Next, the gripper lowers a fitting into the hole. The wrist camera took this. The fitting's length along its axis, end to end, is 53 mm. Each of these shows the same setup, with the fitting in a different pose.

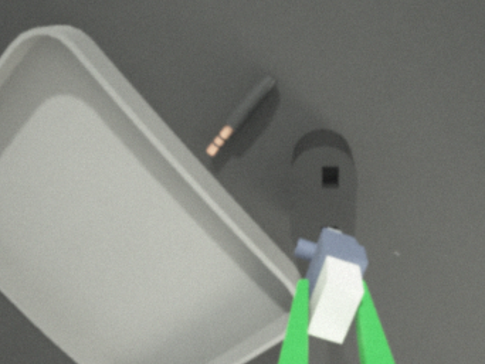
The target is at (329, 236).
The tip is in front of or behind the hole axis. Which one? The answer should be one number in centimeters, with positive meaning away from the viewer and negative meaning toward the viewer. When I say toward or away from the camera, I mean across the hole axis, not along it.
-0.4

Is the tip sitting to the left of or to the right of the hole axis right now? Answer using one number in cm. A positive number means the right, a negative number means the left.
0.1

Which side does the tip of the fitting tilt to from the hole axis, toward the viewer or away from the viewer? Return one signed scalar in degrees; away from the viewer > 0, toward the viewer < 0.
8

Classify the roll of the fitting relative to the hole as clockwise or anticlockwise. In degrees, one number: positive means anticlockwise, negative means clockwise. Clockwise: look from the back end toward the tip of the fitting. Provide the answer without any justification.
-19

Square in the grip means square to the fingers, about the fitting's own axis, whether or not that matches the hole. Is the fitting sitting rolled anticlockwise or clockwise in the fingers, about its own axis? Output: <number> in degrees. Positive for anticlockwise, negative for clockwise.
-19
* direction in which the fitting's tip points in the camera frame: [0.01, -0.26, 0.96]

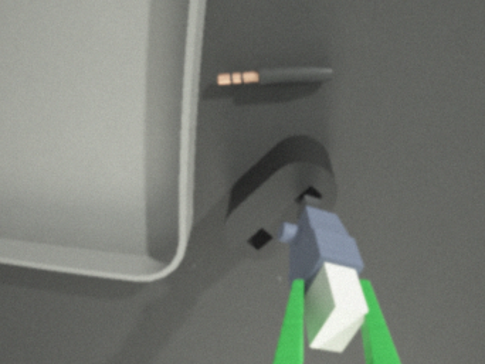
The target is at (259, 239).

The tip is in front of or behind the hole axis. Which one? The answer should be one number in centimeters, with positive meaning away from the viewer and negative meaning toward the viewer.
-1.4

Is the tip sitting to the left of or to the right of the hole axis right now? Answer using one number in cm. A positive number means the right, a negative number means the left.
1.6

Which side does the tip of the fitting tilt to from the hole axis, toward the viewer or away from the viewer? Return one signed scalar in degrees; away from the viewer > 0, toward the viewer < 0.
-5

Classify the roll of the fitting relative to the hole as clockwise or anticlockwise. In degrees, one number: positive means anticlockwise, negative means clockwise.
23

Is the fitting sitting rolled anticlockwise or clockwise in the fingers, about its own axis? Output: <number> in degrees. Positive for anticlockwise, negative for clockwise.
-24
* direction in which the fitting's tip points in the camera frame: [-0.15, -0.56, 0.81]

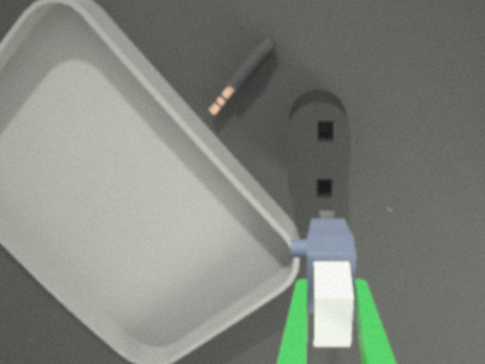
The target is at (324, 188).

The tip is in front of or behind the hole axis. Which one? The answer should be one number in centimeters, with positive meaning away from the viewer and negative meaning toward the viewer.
0.0

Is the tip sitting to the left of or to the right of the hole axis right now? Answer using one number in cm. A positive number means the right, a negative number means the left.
0.0

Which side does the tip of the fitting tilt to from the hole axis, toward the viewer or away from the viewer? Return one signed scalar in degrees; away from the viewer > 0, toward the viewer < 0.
0

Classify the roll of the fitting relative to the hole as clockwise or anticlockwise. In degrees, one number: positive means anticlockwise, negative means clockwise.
0

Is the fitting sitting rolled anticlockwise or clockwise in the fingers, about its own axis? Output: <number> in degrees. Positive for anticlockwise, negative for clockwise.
0
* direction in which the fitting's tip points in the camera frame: [-0.01, -0.43, 0.90]

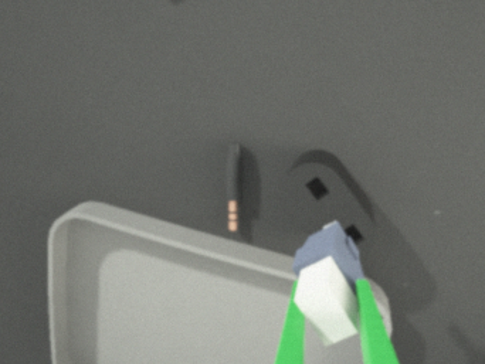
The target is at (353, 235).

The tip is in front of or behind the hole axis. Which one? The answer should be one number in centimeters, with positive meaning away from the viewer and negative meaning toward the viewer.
-0.9

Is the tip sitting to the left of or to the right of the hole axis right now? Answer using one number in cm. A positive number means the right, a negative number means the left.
-0.6

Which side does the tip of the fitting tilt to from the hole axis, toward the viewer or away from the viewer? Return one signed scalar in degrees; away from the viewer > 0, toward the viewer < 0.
0

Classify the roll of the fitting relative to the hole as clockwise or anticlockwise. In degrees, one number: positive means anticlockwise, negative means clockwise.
-6

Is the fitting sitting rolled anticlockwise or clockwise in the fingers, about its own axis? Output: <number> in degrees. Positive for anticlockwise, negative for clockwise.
31
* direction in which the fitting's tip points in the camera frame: [0.07, -0.33, 0.94]
